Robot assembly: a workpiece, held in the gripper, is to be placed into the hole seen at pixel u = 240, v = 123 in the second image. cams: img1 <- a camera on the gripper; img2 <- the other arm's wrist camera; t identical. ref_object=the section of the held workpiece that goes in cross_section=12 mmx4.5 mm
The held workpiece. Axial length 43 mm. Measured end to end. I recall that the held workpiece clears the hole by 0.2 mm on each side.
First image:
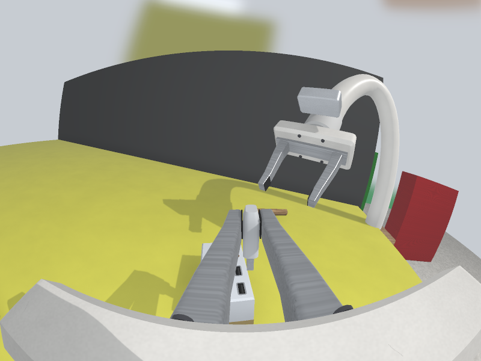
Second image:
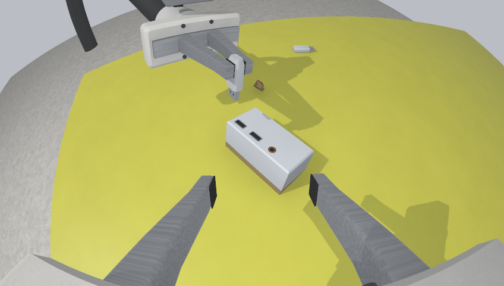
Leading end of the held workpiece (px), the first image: (249,265)
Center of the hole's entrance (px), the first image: (241,288)
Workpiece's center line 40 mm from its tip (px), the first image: (251,213)
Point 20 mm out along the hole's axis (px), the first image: (240,271)
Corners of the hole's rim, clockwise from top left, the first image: (237,283), (243,283), (245,293), (239,294)
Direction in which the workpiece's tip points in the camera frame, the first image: [0.00, 0.97, 0.25]
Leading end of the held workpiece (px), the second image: (233,97)
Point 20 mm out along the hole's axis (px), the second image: (242,109)
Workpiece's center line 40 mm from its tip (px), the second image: (236,60)
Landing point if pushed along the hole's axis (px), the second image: (231,122)
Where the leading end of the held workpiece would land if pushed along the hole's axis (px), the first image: (249,294)
